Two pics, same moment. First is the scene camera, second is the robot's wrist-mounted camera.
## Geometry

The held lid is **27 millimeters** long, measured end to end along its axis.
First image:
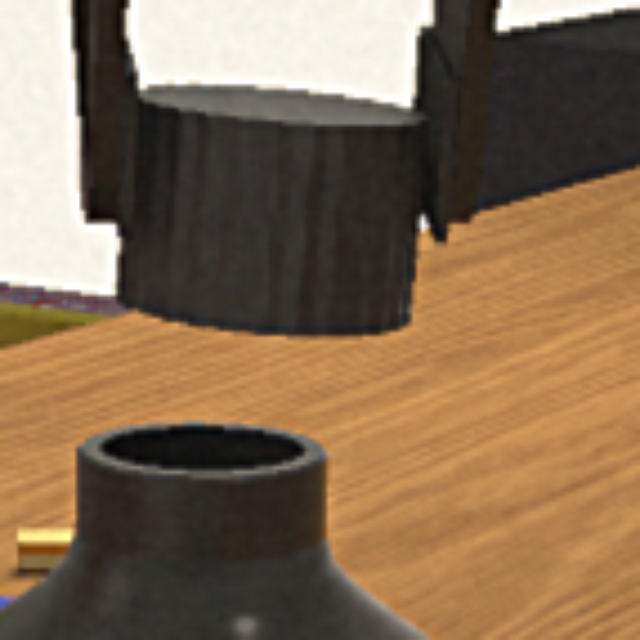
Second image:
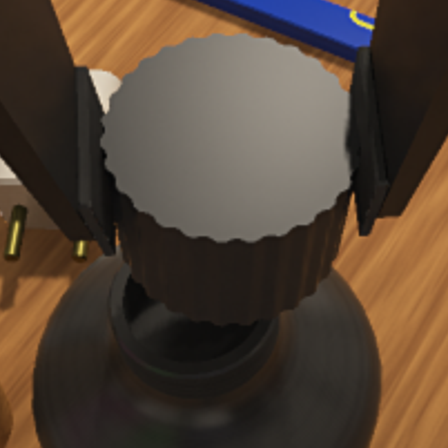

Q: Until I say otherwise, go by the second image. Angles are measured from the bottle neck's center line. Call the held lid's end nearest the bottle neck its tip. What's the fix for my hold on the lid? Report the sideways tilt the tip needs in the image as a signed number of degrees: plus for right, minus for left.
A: 4°
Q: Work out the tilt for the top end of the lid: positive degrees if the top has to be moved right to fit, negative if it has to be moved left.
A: -4°
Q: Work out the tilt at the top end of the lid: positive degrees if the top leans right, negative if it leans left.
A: +4°
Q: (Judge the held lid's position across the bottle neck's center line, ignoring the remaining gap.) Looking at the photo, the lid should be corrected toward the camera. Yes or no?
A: Yes
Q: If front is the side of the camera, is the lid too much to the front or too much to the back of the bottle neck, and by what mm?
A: Too much to the back, 3.9 mm.
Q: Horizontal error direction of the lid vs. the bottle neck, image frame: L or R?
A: R
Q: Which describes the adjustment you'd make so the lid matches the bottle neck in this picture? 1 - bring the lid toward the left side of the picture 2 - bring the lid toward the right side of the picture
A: 1
